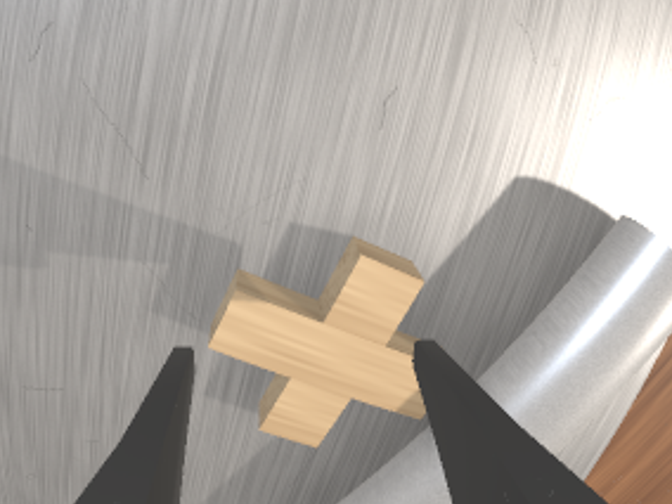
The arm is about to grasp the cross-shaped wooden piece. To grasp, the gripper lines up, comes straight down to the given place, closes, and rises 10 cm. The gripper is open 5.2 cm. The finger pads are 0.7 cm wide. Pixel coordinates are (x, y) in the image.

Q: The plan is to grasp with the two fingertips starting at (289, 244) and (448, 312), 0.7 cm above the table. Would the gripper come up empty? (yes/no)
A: no
